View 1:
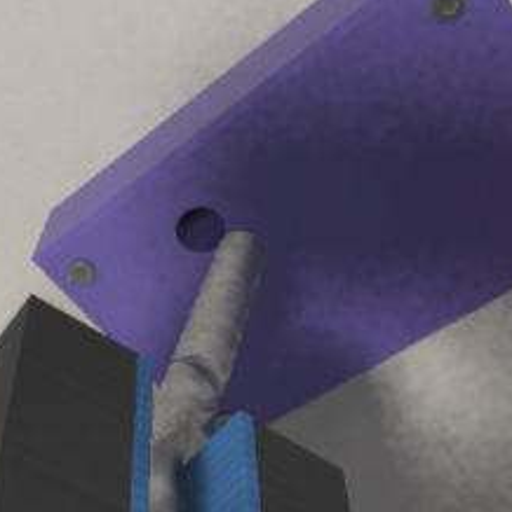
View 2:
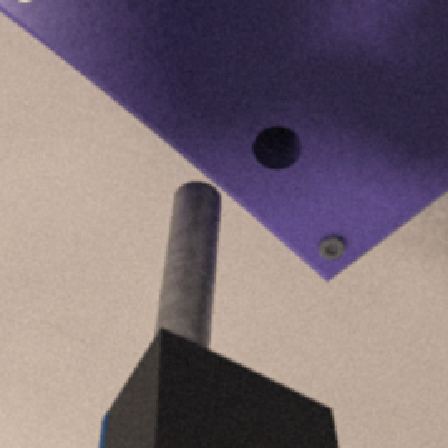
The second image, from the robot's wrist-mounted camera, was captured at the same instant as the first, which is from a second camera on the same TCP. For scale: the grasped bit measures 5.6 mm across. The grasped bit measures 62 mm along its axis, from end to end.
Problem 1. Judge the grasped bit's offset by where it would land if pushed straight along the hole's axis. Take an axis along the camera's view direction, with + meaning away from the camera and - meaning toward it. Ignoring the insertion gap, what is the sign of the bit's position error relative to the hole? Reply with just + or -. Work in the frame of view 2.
-
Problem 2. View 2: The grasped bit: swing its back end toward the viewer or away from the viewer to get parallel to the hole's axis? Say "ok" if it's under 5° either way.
Toward
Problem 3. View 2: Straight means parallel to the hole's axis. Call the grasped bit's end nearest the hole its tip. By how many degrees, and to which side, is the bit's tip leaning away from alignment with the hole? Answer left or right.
3 degrees, right
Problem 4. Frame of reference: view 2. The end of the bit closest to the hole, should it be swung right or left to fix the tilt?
It should be swung left.
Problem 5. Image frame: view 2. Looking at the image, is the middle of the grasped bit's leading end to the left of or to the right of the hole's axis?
Left
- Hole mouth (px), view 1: [200, 230]
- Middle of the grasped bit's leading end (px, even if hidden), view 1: [242, 252]
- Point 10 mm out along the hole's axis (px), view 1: [195, 266]
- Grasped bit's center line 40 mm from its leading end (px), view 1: [166, 461]
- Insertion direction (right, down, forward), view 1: [0.11, -0.64, 0.76]
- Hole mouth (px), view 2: [277, 148]
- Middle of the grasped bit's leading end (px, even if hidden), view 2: [198, 197]
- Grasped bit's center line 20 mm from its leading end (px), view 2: [184, 314]
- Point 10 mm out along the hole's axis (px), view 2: [281, 180]
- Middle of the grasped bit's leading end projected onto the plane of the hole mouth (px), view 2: [202, 115]
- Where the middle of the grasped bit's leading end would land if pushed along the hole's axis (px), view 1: [247, 163]
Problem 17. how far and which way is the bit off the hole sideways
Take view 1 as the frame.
5.4 mm right
